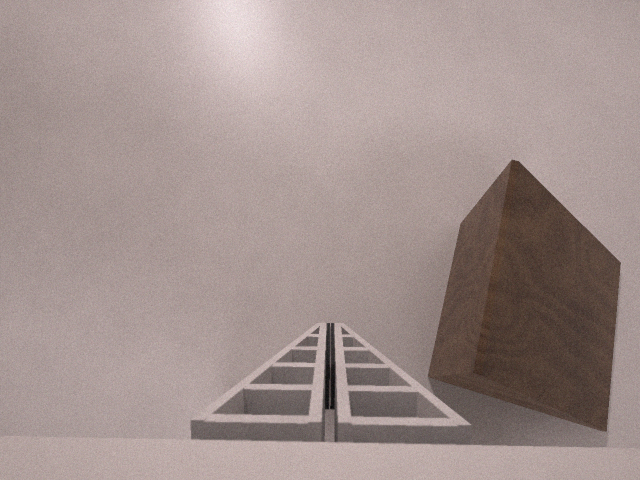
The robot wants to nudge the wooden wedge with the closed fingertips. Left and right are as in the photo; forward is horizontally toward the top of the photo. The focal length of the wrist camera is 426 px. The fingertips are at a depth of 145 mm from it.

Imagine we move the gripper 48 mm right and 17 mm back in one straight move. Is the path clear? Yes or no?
No

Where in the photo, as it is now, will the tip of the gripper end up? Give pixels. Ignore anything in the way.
[477, 393]

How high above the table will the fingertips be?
8 mm
